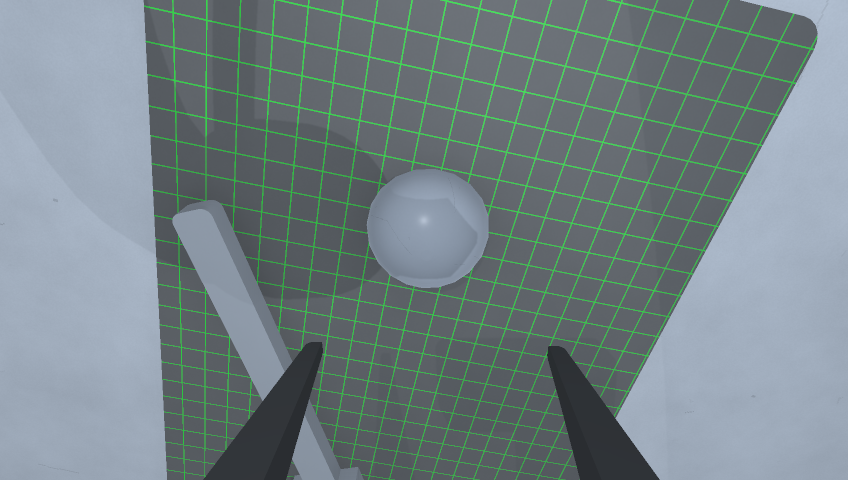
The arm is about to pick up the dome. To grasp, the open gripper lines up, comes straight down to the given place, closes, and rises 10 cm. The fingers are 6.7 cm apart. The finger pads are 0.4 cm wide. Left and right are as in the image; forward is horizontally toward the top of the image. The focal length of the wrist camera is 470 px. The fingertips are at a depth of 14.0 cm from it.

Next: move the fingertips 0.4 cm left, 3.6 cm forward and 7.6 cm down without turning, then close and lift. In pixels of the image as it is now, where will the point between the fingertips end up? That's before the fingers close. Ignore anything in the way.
(425, 157)

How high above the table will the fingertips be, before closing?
1.9 cm

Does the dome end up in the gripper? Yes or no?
No
